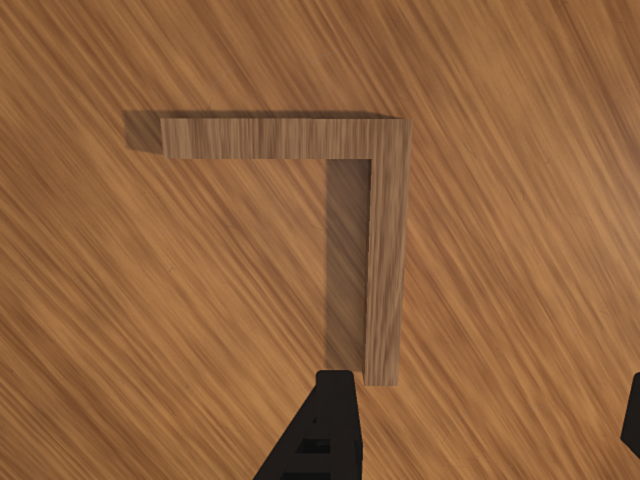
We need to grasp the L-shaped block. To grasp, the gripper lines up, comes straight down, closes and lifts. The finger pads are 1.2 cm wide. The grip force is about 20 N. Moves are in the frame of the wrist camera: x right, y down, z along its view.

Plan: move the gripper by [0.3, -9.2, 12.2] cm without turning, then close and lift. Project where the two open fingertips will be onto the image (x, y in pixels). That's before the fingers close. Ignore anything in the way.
[340, 109] and [448, 110]

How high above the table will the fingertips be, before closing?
0.8 cm

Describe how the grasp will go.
A finger hits the L-shaped block on the way in.

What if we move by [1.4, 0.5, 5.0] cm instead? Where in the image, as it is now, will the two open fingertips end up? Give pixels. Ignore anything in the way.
[385, 357] and [554, 358]

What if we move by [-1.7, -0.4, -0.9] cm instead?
[256, 401] and [560, 403]
